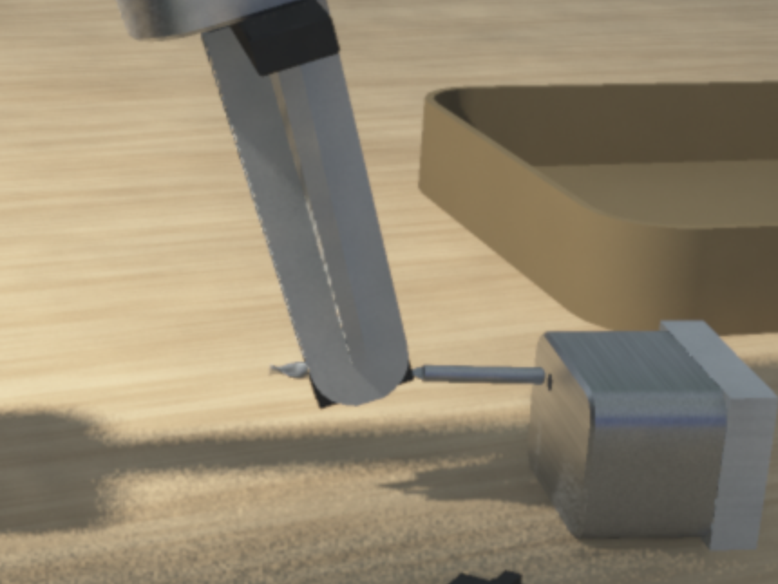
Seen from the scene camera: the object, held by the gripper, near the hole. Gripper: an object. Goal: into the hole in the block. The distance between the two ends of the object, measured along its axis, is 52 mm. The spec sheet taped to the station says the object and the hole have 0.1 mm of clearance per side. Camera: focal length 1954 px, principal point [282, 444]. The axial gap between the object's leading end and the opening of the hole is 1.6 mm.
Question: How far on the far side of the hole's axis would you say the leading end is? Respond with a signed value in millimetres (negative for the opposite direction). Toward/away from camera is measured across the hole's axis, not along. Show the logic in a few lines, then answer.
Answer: Leading end at [543, 376], hole at [549, 382]
Gap along the axis ≈ 1.6 mm
Pushed straight in, it lands at [551, 376]
Its miss has a component of 1.9 px toward the camera
Scale that way ≈ 1.42 px/mm
Offset = 1.9 / 1.42 = 1.3 mm
So: -1.3

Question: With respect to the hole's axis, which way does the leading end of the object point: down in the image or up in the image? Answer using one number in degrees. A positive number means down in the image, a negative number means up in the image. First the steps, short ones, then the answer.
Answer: Leading end at [543, 376]
50 mm back along its center line: [278, 370]
If it were straight, that would be at [276, 376]
The difference has a component of 6.7 px up in the image
At about 5.48 px/mm, that's 6.7 / 5.48 = 1.2 mm
Its tail end leans asin(1.2 / 50) = 1° that way, so its leading end points down in the image
So: 1
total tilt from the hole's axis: 2 deg
